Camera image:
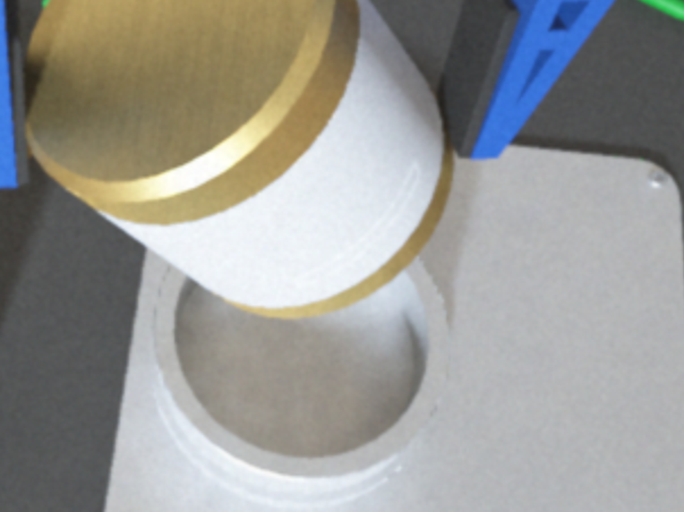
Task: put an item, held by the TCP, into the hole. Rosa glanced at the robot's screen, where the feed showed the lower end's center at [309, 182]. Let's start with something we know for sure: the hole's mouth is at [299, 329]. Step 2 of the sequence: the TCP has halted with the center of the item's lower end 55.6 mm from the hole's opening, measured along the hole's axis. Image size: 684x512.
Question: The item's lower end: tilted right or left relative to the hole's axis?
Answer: right
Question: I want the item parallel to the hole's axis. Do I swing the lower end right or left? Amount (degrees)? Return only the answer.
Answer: left, 28°
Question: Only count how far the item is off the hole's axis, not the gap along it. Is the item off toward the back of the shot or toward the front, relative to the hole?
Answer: Toward the back
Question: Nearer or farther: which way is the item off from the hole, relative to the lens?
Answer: Farther
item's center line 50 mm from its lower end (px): [167, 40]
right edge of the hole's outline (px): [426, 365]
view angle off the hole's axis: 16°
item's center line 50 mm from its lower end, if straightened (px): [342, 34]
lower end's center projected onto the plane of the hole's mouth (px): [288, 280]
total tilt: 28°
